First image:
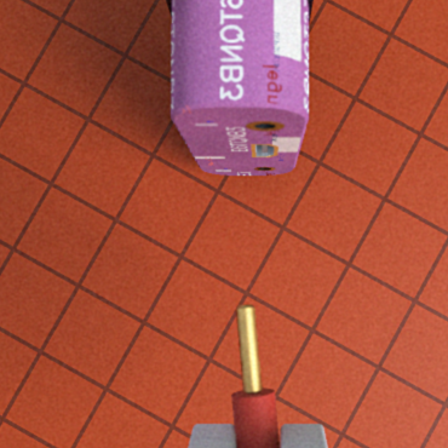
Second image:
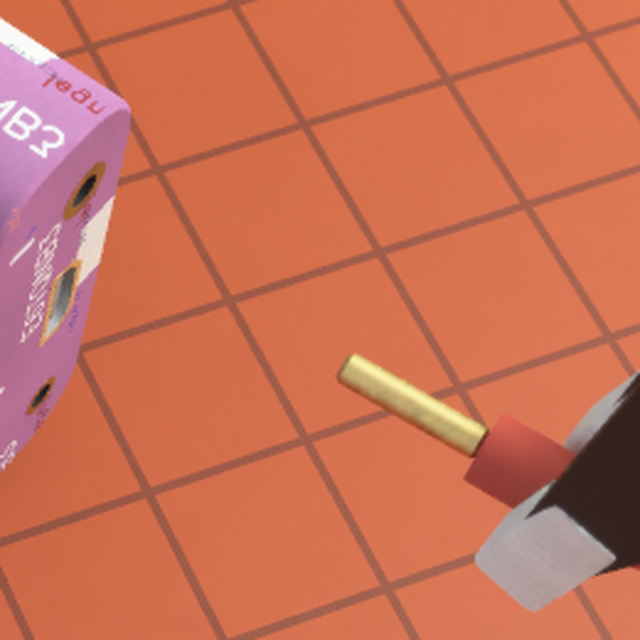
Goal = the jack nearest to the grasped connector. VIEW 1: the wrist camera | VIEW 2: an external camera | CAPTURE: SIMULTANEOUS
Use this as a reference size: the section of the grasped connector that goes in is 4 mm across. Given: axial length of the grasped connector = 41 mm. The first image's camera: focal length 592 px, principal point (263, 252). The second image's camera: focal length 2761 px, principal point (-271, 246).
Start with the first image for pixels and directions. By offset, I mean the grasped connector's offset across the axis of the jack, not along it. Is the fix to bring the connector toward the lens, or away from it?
Away from the lens, 6.5 mm.
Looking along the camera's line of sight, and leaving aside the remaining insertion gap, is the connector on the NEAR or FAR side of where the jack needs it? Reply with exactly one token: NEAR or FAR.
NEAR
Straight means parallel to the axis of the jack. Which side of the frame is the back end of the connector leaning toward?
Right
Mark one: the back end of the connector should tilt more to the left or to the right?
left
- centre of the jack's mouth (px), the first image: (265, 126)
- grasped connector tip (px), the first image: (245, 304)
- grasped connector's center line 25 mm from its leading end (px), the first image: (256, 427)
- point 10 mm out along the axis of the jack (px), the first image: (265, 171)
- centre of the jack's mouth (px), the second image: (84, 190)
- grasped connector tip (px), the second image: (342, 365)
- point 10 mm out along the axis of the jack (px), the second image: (151, 235)
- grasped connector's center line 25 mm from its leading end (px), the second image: (539, 478)
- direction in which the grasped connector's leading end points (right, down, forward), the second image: [-0.82, -0.49, 0.30]
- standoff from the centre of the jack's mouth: 38.8 mm
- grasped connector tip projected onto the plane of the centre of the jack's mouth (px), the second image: (70, 181)
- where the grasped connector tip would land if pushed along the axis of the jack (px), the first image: (245, 118)
